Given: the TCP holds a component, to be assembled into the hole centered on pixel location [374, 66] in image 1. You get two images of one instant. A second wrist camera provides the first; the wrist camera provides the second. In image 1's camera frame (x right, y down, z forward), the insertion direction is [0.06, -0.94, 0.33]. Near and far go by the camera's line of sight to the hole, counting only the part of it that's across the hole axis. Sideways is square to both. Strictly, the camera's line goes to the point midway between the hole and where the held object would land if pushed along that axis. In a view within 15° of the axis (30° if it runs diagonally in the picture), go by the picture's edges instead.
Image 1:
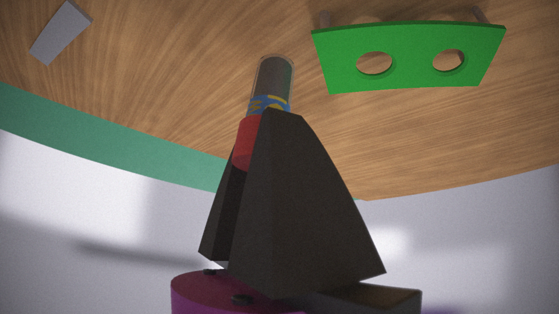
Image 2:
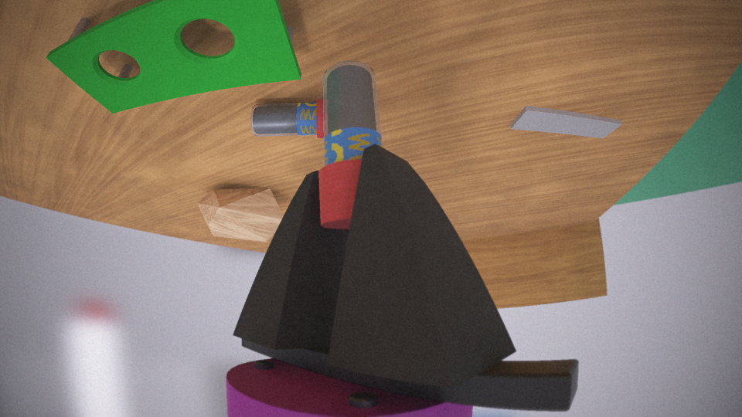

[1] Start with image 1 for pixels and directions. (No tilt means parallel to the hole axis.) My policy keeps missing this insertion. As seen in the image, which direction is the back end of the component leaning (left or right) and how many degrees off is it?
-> Left, 3 degrees
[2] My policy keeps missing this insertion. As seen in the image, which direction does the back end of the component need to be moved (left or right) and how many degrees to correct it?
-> Right, 3 degrees
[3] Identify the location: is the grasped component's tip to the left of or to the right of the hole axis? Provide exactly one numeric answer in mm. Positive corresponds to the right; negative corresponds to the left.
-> -42.5
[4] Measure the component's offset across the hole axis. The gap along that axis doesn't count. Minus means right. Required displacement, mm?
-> -42.5 mm
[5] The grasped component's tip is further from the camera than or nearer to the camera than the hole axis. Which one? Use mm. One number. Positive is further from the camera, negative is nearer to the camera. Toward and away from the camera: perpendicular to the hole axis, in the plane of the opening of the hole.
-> -11.1
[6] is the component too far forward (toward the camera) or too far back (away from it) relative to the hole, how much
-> too far forward, 11.1 mm
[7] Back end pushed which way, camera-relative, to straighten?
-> Away from the camera.
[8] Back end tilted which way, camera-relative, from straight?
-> Toward the camera.
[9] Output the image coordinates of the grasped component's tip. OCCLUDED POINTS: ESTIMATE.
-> (276, 65)
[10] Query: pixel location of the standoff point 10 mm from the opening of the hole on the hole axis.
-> (378, 83)
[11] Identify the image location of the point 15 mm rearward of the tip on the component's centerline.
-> (271, 93)
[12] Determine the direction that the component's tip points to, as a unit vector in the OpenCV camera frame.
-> [0.12, -0.92, 0.37]
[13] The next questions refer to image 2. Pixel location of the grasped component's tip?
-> (349, 74)
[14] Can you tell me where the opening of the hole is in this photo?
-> (206, 43)
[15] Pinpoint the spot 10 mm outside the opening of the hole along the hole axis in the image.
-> (197, 68)
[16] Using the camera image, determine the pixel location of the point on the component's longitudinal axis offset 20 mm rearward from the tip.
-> (352, 134)
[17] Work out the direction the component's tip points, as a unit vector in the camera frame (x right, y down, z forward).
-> [-0.07, -0.98, 0.19]
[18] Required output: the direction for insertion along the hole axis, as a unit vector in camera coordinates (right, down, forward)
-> [-0.03, -0.97, 0.25]
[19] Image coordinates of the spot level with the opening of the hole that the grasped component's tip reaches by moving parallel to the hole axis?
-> (349, 60)
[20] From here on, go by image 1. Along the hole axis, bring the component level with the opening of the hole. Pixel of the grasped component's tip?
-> (277, 55)
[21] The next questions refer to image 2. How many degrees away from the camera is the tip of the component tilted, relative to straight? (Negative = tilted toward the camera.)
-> -3°
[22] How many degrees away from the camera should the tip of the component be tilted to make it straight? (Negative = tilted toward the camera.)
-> 3°
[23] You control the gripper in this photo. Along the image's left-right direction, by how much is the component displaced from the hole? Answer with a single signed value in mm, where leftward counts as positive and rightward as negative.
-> -44.0 mm
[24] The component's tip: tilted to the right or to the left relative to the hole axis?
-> Left
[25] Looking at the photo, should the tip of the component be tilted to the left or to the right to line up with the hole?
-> To the right.
